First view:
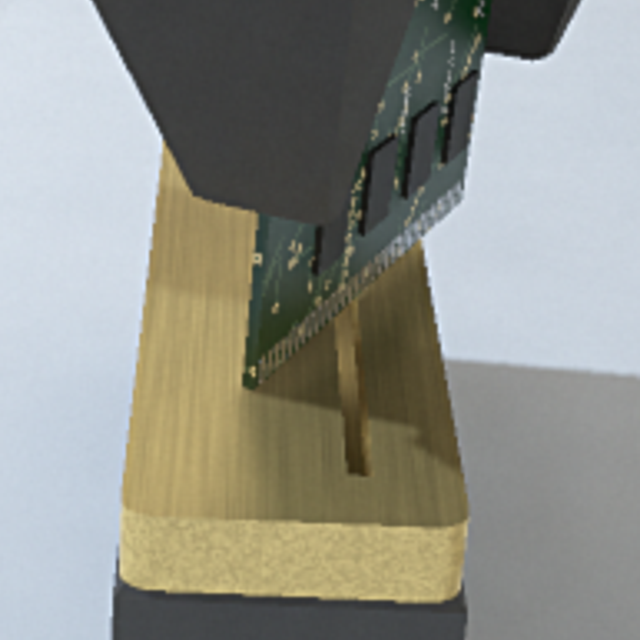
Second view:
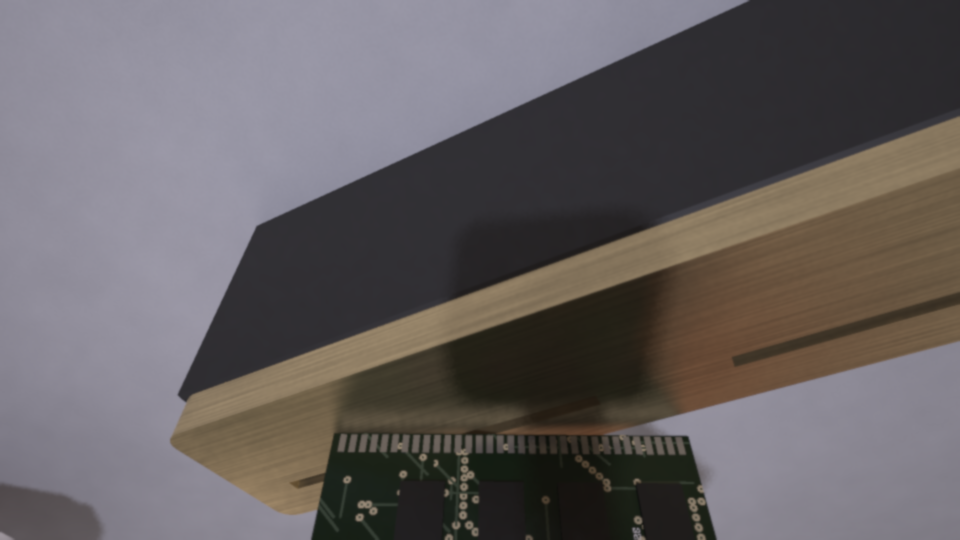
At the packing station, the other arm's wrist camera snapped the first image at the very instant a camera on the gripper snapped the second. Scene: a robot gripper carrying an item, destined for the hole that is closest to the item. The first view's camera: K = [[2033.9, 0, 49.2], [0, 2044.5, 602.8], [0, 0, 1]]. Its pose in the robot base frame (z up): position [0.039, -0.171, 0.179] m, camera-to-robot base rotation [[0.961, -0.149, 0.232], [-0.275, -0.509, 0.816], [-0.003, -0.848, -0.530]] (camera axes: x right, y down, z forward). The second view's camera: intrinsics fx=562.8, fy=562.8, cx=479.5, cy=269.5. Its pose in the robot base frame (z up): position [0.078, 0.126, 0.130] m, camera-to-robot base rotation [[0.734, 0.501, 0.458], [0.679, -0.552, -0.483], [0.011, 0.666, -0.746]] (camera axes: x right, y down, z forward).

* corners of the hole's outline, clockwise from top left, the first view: (329, 240), (351, 240), (374, 476), (346, 475)
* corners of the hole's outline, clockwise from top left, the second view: (288, 482), (595, 395), (601, 404), (297, 488)
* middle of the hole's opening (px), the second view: (432, 446)
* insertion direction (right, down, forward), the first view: [0.00, 0.85, 0.53]
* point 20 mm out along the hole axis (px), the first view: (361, 193)

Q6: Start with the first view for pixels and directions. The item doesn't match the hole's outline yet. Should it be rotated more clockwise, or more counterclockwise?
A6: It should be rotated more counterclockwise.

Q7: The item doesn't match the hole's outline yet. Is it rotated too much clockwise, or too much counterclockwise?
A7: It's rotated too much clockwise.

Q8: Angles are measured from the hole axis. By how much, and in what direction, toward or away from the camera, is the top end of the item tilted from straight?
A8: 2° toward the camera

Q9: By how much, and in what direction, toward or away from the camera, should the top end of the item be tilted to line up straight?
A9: 2° away from the camera
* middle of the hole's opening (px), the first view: (349, 344)
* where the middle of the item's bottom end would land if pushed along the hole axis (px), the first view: (360, 294)

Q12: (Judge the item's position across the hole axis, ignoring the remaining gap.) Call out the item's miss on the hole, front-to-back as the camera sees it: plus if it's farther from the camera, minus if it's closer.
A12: +16.2 mm

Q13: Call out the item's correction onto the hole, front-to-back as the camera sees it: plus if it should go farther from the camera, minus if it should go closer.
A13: -16.2 mm
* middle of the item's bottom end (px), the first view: (361, 287)
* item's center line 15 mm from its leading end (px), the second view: (512, 514)
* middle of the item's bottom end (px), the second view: (510, 435)
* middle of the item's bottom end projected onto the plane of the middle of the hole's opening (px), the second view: (510, 431)
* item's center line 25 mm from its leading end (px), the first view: (383, 105)
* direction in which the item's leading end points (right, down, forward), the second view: [0.01, -0.70, 0.71]

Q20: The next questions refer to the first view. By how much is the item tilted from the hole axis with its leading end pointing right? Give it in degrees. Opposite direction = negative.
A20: -2

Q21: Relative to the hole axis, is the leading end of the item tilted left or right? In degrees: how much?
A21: left, 2°
